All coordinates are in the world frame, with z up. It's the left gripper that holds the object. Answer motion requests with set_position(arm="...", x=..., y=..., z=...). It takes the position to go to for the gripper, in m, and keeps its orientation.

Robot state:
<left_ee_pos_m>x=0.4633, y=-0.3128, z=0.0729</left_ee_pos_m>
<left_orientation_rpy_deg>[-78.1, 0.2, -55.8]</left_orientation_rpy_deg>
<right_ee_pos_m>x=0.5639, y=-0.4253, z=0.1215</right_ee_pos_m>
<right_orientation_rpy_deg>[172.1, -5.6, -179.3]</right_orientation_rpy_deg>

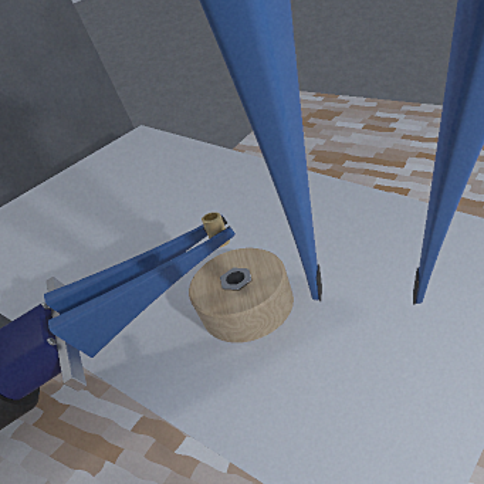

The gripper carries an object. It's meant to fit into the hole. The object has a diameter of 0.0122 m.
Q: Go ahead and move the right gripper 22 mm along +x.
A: set_position(arm="right", x=0.5859, y=-0.4253, z=0.1215)
